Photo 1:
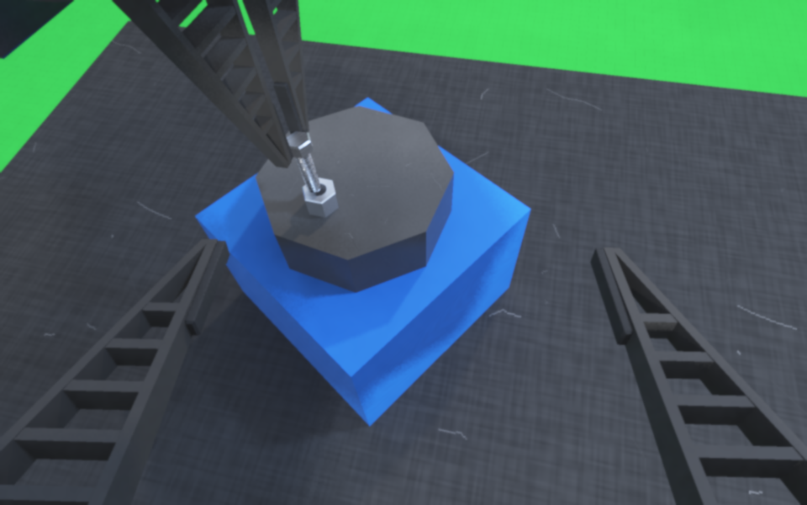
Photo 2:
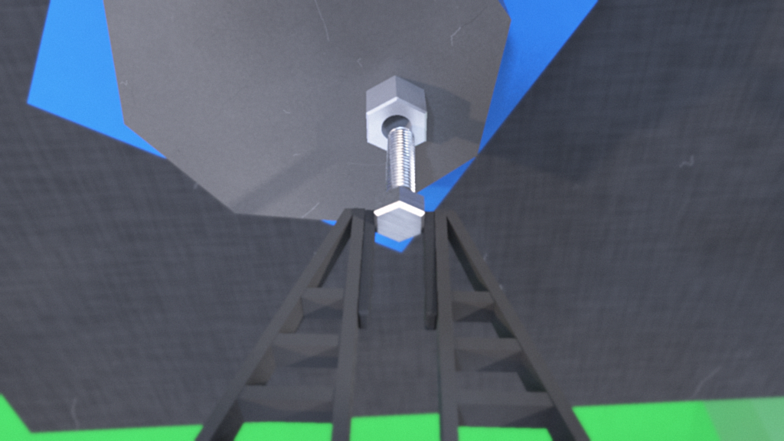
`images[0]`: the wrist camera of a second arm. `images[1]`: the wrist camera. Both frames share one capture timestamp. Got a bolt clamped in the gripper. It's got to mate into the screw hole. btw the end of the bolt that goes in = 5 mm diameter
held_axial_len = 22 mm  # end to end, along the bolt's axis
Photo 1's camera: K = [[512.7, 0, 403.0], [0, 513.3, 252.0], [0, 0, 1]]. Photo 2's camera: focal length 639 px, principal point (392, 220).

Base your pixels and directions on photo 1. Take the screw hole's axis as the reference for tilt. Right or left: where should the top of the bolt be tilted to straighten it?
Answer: right

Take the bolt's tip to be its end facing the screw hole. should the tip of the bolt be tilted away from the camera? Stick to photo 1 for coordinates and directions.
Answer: yes

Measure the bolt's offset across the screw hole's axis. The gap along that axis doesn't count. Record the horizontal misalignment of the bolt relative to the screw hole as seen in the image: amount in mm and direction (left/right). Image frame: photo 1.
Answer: 1.3 mm left

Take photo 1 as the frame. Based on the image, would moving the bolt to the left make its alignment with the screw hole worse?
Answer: Yes

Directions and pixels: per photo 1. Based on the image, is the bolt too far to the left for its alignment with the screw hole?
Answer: Yes
